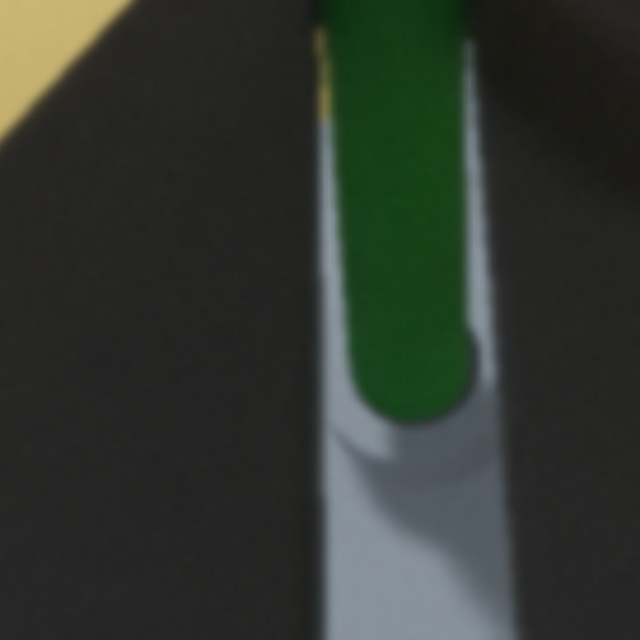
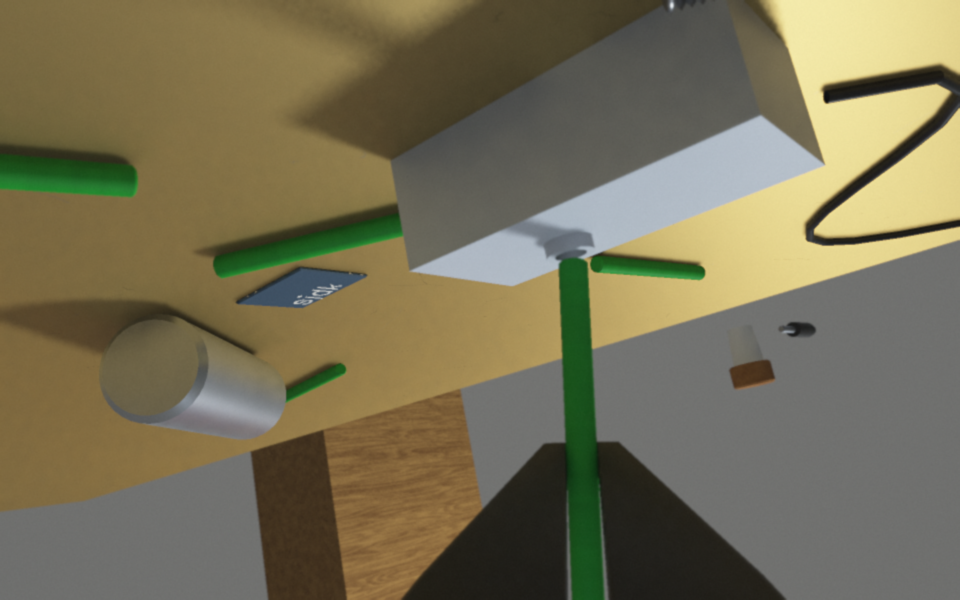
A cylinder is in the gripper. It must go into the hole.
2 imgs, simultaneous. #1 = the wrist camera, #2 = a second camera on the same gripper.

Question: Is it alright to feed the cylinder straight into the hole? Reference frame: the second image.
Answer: Not yet. Swing the cylinder's back end 10° right and 3° farther from the camera, pivoting on its leading end. Move the cylinder 0.9 mm farther from the camera. Then slide it straight in.
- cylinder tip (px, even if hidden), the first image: [409, 366]
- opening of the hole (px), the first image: [415, 362]
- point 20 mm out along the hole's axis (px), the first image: [322, 151]
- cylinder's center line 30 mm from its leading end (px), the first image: [394, 51]
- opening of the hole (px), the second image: [571, 255]
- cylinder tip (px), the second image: [572, 261]
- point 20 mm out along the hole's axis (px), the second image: [595, 360]
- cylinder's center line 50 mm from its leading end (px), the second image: [585, 546]
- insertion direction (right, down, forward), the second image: [-0.19, -0.95, 0.23]
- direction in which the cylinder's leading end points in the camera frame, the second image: [-0.01, -0.97, 0.25]
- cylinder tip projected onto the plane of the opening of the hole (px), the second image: [571, 253]
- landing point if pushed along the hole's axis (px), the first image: [415, 380]

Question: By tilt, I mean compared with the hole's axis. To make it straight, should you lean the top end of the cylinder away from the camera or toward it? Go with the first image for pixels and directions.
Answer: away

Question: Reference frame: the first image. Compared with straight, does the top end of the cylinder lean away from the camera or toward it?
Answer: toward
